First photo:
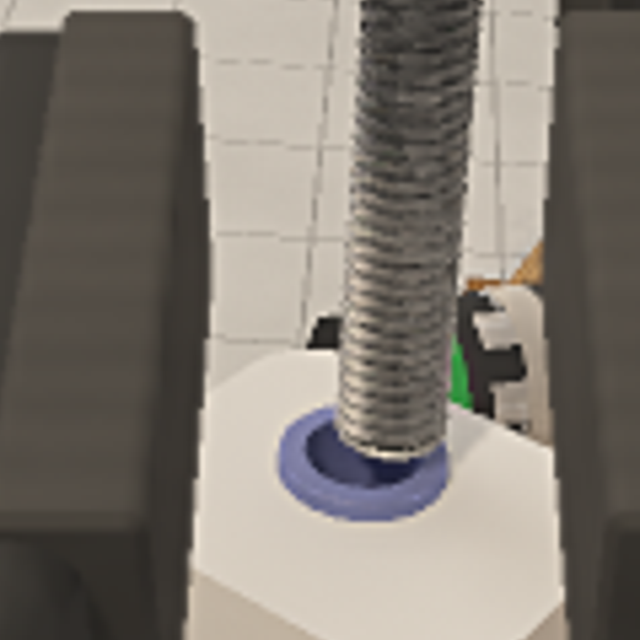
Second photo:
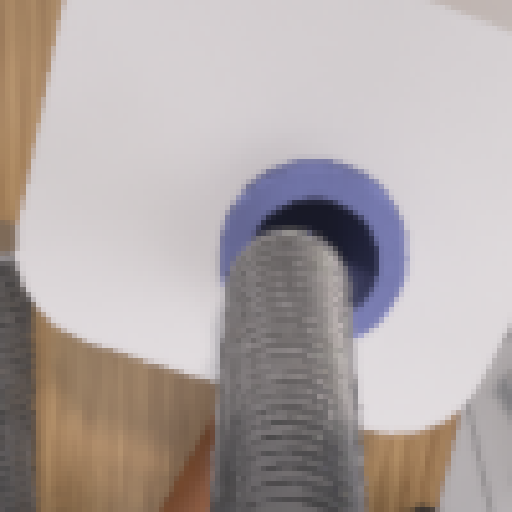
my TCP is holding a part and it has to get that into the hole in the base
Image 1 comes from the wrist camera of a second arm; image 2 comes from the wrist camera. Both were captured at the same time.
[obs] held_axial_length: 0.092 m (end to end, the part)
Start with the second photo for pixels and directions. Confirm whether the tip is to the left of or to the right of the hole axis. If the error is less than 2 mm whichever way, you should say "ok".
left

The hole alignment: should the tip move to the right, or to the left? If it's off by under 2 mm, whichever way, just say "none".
right
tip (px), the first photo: (390, 430)
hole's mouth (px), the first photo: (364, 451)
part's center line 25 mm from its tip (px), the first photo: (401, 278)
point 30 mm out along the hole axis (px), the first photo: (381, 272)
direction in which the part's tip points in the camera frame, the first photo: [-0.06, 0.87, 0.48]
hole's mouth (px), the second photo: (313, 263)
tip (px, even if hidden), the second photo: (288, 286)
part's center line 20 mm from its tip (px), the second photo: (288, 365)
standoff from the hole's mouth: 4 mm
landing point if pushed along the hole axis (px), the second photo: (288, 273)
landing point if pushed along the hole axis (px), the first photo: (388, 451)
